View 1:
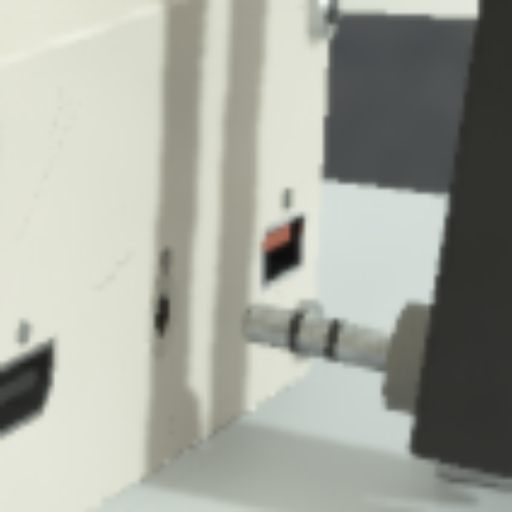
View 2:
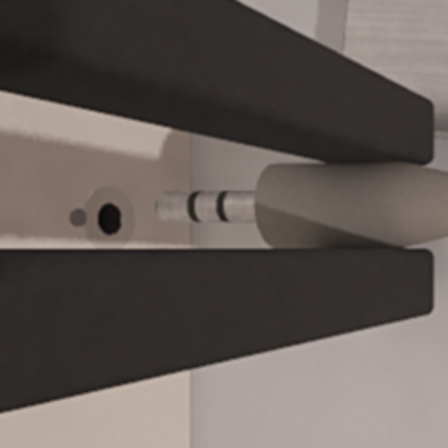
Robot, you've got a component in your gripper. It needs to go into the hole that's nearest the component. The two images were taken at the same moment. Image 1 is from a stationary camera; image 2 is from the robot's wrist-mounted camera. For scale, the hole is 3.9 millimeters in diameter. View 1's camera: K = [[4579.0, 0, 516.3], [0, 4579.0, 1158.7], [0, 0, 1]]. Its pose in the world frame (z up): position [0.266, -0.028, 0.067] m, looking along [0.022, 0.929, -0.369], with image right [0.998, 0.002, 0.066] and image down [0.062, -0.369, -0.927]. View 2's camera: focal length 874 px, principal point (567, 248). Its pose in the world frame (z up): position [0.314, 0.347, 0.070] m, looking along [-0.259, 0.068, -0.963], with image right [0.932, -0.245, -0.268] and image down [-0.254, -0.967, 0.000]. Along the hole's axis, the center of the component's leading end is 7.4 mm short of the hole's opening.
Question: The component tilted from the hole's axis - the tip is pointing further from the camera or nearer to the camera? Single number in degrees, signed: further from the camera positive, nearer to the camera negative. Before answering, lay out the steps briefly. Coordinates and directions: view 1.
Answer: If it were straight, the component would be seen about 73° from end-on
It's seen about 74° from end-on
Its back end leans 74 - 73 = 1° further from the camera, so its tip points nearer to the camera
So: -1
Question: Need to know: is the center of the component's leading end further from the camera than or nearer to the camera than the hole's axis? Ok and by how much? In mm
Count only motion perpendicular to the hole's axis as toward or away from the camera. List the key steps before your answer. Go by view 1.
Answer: View 1: tip at (247, 320), hole at (162, 314)
View 2: tip at (162, 207), hole at (109, 219)
Let g be the gap along the axis, d the offset away from view 1's camera, and s the offset downward in view 1
s ≈ -0.4 mm
In view 1 it looks 7.4 mm out along the axis: 0.95 g + 0.31 d = 7.4
In view 2 it looks -1.3 mm across the axis (down is positive): -0.97 d + 0.25 s = -1.3
Solving: g = 7.4 mm, d = 1.2 mm
So: 1.2 mm further
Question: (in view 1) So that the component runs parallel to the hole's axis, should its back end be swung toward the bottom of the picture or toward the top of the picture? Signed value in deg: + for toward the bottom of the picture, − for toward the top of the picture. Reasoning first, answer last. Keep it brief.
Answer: Tip at (247, 320)
10 mm back along its center line: (356, 345)
If it were straight, that would be at (357, 333)
The difference has a component of 11.6 px toward the bottom of the picture
At about 11.73 px/mm, that's 11.6 / 11.73 = 1.0 mm
Its back end leans asin(1.0 / 10) = 6° that way, so its tip points toward the top of the picture
So: -6
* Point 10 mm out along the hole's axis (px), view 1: (271, 328)
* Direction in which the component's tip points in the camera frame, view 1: [-0.95, -0.25, 0.18]
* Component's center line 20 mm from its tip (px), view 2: (327, 205)
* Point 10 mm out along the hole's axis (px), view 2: (182, 218)
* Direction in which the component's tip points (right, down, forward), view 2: [-0.99, 0.00, 0.17]
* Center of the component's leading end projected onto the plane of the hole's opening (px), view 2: (109, 207)
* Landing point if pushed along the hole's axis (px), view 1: (166, 310)
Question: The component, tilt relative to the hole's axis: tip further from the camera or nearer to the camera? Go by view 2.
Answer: Nearer
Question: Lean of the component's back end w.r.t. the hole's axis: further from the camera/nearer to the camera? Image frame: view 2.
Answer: Further
